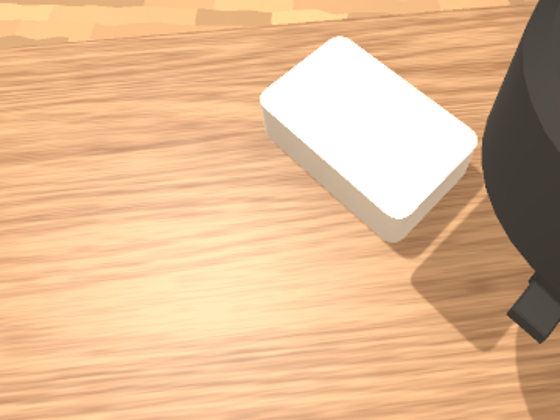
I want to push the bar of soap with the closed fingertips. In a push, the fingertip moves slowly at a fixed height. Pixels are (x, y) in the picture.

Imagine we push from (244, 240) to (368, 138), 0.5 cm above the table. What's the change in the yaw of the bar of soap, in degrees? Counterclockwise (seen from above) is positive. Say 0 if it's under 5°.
0
